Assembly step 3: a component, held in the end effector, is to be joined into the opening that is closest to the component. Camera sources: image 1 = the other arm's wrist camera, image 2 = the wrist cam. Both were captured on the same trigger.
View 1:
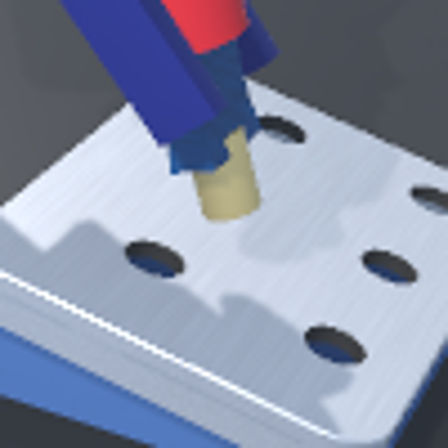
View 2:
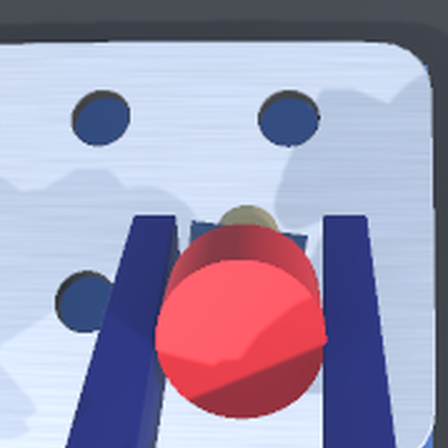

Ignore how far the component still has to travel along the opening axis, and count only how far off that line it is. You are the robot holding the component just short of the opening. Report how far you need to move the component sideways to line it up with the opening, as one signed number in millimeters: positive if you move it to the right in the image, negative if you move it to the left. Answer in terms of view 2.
+4.9 mm

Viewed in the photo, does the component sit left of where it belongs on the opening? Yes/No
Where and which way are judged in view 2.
Yes

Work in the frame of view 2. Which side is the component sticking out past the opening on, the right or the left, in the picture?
left

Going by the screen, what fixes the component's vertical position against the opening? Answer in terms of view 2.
Bring it lower

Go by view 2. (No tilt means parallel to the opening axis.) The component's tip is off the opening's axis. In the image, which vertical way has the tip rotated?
Up

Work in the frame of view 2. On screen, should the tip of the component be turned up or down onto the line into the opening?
down

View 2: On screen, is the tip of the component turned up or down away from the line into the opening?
up

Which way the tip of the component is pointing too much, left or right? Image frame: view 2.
It points too much to the left.

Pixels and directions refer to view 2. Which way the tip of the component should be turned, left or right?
It should be turned to the right.

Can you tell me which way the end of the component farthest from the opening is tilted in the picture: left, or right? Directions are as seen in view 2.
Right
